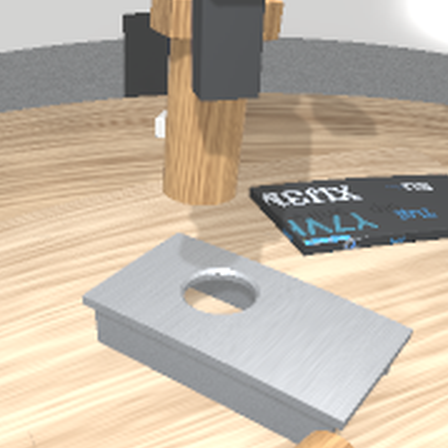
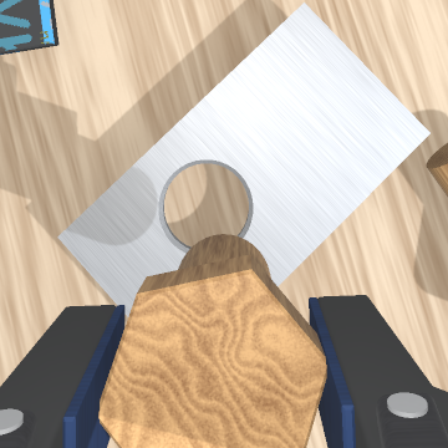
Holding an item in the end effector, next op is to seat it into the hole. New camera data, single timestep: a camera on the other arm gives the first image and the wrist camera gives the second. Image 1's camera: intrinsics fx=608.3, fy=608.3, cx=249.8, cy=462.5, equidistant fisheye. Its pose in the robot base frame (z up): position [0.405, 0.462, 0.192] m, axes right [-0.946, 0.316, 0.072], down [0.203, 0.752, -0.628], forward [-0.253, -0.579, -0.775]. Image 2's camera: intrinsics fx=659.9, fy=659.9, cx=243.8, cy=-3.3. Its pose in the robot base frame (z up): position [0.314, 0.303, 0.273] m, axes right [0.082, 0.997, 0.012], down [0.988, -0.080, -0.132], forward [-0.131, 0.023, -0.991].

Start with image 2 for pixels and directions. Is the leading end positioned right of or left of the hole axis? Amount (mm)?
right, 6.2 mm

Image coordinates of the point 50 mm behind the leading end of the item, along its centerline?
[216, 363]

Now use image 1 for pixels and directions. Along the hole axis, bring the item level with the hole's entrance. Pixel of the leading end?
[196, 302]

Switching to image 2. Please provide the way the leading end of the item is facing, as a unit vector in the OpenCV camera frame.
[-0.01, 0.18, 0.98]

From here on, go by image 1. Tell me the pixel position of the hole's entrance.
[220, 290]

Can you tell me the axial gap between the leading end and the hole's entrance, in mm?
43.4 mm

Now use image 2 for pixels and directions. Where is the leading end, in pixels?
[223, 284]

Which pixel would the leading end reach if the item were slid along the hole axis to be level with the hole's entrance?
[226, 240]

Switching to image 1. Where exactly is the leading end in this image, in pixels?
[199, 189]

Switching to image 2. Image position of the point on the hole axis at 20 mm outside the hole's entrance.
[202, 221]

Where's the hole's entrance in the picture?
[205, 208]

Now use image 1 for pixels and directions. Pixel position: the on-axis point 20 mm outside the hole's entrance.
[222, 242]

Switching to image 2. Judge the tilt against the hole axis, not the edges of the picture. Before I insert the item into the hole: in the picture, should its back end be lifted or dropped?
Dropped

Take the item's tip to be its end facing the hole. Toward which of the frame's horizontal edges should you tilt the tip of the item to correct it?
Toward the top edge

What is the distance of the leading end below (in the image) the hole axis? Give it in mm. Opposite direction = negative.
9.5
